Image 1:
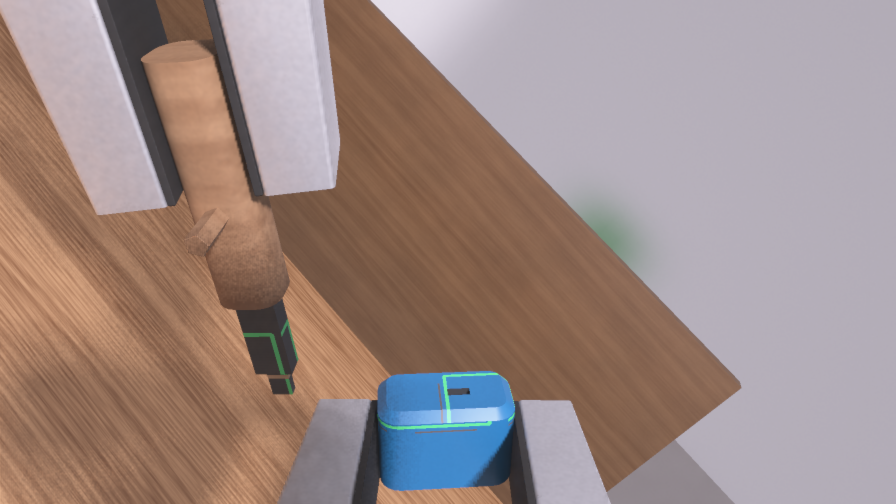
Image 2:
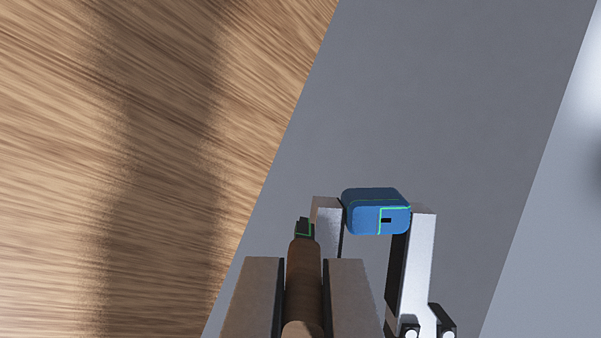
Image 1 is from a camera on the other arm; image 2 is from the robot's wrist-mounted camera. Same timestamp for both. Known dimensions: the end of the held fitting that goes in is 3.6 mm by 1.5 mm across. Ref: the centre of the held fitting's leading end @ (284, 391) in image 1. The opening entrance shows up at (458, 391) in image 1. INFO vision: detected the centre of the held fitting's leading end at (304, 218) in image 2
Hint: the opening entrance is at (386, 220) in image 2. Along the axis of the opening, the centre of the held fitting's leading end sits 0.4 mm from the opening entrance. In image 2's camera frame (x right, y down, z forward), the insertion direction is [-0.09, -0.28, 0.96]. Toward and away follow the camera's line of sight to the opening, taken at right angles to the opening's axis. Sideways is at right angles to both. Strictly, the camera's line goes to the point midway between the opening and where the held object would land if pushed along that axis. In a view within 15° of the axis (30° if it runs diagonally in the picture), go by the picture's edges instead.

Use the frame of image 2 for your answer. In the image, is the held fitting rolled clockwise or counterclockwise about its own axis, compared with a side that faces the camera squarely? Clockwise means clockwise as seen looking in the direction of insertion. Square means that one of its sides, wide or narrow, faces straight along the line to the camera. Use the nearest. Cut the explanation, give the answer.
clockwise

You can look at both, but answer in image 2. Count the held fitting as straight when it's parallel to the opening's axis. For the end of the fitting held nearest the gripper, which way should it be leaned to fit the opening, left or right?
right

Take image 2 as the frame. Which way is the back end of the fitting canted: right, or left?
It's canted left.

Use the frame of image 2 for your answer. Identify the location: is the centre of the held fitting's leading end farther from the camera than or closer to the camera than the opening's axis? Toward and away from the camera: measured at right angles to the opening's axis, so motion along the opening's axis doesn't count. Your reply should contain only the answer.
closer

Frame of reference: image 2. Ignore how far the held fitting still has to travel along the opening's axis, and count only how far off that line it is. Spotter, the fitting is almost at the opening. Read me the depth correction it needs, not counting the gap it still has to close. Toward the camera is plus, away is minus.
-14.3 mm

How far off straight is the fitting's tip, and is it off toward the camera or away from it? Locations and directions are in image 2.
3°, toward the camera

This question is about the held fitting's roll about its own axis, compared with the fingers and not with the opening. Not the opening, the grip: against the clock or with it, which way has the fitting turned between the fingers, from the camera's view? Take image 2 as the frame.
with

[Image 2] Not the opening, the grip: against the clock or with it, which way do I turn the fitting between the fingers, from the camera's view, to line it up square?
against

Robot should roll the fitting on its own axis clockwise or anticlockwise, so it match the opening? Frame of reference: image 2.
anticlockwise

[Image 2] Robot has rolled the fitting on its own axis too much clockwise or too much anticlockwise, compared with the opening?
clockwise

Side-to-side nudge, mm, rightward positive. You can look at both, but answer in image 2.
26.1 mm

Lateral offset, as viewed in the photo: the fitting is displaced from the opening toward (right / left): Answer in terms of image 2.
Left
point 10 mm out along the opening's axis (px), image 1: (459, 342)
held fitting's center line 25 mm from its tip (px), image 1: (249, 270)
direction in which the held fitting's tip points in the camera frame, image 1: [0.08, 0.84, 0.54]
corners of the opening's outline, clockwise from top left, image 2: (380, 218), (391, 217), (391, 222), (380, 222)
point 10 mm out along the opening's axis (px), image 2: (393, 231)
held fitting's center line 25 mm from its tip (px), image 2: (303, 258)
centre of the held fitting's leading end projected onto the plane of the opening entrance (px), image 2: (304, 218)
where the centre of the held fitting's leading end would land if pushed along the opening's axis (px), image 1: (284, 393)

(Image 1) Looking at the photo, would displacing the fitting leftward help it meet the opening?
No

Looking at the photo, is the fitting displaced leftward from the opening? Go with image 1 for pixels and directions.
Yes

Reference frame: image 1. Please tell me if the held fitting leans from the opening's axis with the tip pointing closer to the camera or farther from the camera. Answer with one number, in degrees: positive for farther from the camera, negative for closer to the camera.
6

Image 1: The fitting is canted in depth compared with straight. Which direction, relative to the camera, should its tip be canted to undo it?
Toward the camera
